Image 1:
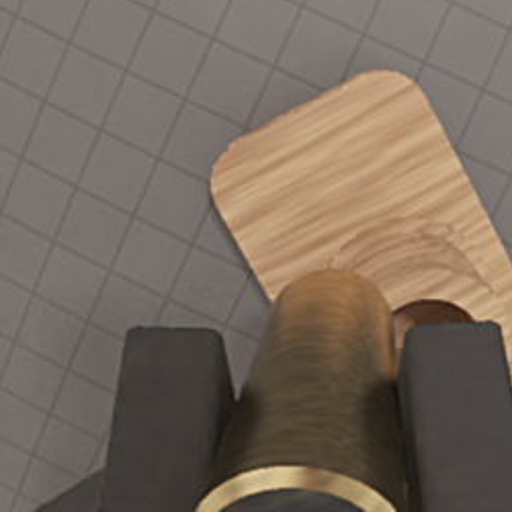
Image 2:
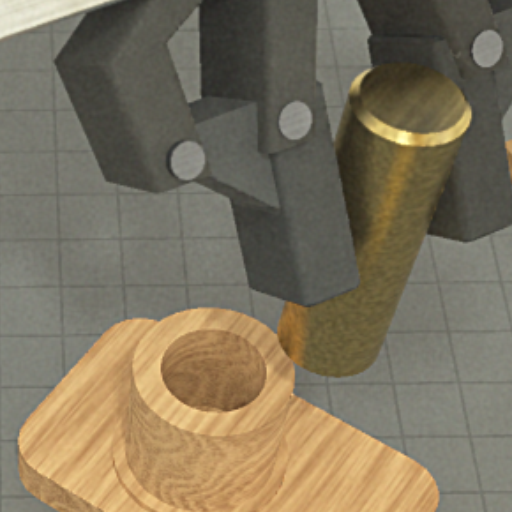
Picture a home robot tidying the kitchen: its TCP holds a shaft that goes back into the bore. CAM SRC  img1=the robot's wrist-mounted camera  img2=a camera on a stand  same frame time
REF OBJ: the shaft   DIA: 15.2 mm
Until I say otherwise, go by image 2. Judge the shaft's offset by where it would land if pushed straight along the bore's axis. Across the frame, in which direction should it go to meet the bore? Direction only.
left
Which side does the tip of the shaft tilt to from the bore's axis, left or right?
left
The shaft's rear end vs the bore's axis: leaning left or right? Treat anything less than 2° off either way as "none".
right
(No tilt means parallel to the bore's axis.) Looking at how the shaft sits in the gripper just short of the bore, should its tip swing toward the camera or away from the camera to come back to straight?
Its tip should swing 3° away from the camera.
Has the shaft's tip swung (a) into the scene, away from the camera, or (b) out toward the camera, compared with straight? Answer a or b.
b
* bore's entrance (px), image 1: (426, 351)
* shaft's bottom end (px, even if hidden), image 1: (331, 323)
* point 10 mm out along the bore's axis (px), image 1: (437, 382)
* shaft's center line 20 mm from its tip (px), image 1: (321, 396)
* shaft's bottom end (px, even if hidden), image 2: (327, 341)
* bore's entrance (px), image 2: (213, 370)
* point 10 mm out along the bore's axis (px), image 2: (220, 328)
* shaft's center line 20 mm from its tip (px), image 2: (360, 245)
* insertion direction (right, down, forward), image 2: [0.01, 0.55, 0.84]
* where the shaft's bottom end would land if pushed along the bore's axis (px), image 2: (317, 378)
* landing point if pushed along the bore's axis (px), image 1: (329, 299)
